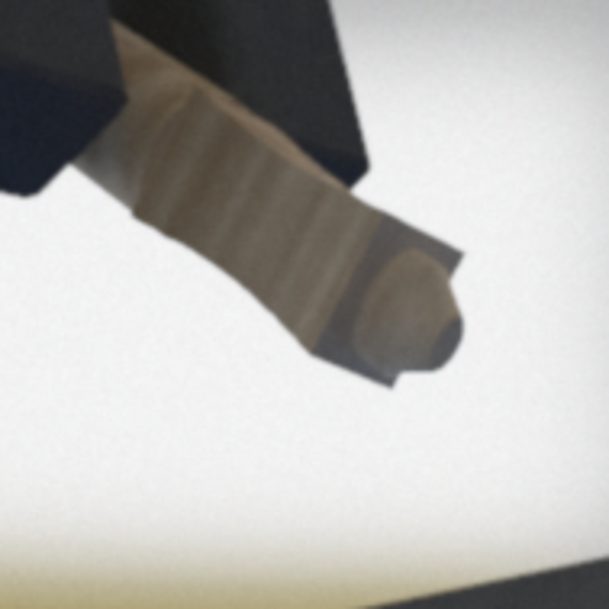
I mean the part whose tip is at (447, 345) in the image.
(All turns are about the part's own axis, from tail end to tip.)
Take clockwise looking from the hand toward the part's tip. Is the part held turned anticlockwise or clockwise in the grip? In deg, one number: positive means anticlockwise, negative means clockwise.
+10
